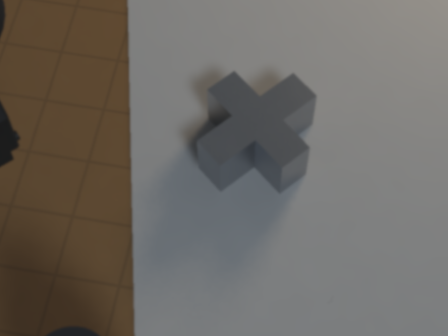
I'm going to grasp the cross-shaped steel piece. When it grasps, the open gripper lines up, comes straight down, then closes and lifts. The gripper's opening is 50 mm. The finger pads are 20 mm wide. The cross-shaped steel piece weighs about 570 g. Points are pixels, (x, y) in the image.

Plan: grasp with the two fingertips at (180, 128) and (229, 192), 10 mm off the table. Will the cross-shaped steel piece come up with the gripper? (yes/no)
yes
